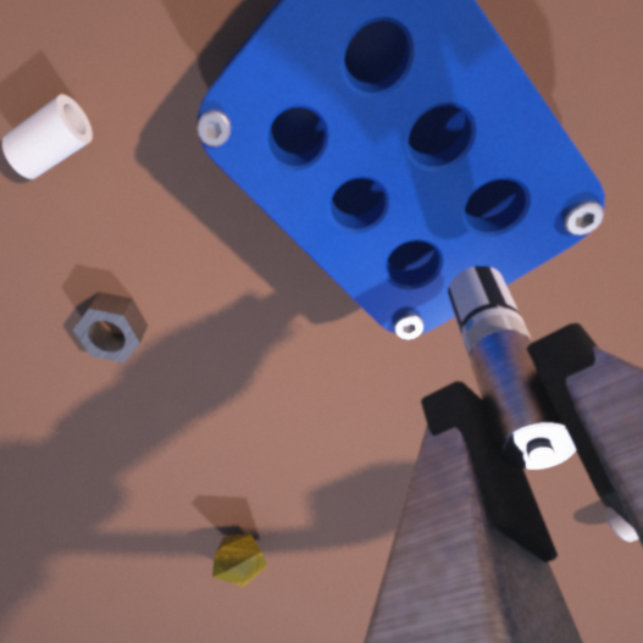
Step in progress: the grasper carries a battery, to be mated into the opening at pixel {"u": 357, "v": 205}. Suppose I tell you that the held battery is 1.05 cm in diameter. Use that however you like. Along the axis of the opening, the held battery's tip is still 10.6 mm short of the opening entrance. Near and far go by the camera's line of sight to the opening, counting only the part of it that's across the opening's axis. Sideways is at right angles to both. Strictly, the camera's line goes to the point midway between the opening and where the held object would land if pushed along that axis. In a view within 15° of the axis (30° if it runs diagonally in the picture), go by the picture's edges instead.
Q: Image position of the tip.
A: [474, 286]
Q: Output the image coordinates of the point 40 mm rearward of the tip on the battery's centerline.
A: [531, 428]
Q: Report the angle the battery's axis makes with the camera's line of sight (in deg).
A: 36°
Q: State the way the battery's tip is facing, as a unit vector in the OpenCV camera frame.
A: [0.14, -0.67, 0.73]
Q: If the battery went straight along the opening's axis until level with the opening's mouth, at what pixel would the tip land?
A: [465, 261]
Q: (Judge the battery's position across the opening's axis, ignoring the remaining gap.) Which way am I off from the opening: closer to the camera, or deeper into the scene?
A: Deeper into the scene.
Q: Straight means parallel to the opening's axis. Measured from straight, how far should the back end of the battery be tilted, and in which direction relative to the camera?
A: 2°, toward the camera
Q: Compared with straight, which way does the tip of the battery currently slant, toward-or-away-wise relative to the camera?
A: Toward the camera
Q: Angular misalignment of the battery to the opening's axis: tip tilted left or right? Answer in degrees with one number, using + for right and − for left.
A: -1
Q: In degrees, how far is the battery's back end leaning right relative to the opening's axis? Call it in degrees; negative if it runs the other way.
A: +1
